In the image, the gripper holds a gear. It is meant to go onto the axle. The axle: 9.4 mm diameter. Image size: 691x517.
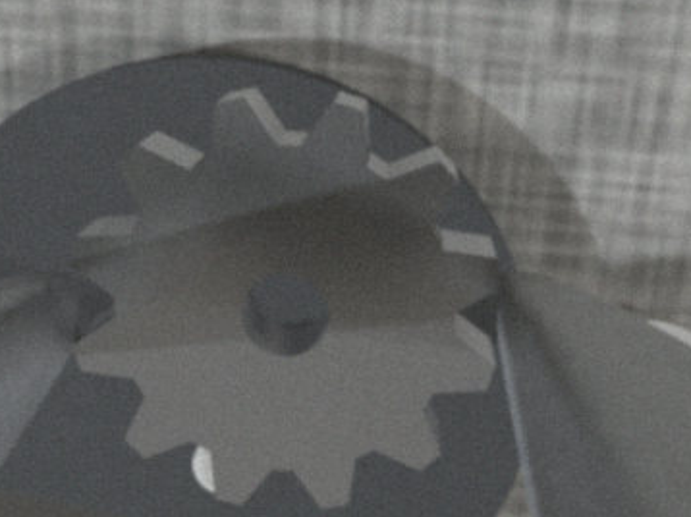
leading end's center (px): (293, 290)
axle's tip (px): (223, 470)
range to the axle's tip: 16.5 cm
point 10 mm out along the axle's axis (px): (212, 502)
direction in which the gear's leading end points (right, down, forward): [0.00, -0.30, 0.95]
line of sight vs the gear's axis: 17.5°
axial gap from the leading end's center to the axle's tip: 7.3 mm
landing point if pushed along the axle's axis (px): (298, 275)
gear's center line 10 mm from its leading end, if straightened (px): (286, 313)

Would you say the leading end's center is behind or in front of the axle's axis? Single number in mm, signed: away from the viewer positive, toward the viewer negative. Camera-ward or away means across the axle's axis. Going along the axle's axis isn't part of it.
-31.6

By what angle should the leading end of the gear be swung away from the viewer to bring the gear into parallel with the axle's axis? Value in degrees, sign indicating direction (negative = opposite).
0.0
